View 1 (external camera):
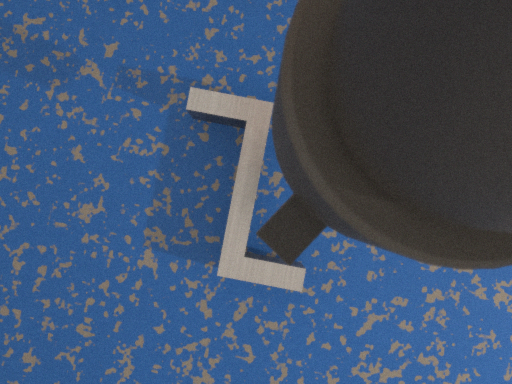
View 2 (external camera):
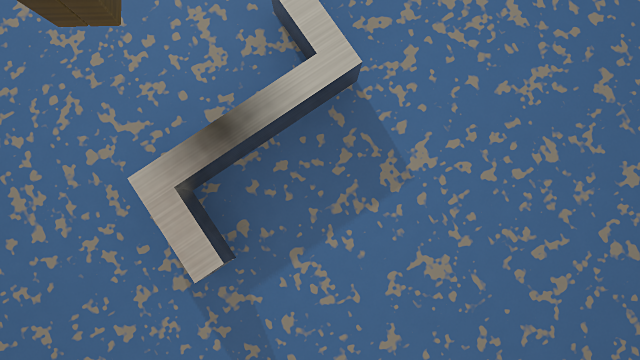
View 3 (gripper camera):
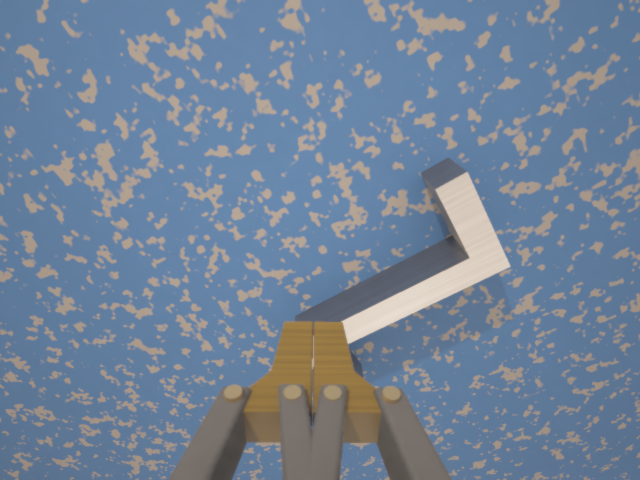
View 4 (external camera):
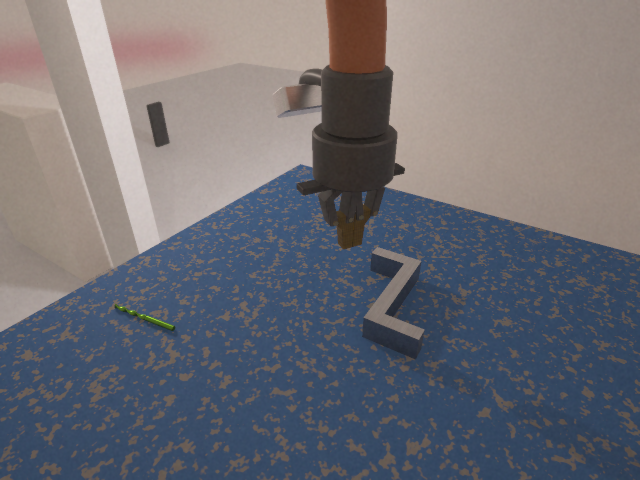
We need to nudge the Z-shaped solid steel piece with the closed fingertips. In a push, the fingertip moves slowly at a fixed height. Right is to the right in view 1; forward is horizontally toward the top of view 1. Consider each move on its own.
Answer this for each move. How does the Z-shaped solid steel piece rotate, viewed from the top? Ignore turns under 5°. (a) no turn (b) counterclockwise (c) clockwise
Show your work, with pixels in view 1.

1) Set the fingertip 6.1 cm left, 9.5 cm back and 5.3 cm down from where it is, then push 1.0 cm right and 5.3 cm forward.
Center of mass: (246, 189)
Path: (220, 320) to (236, 235)
The line of the push goes through the center of mass.
That leaves almost no lever to turn it.
Answer: a

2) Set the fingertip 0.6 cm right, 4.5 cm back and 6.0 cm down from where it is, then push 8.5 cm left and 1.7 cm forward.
Center of mass: (246, 189)
Path: (324, 238) to (193, 211)
Looking along the push, its line passes 2.1 cm left of the center of mass.
Pushing on the left turns it clockwise.
Answer: c
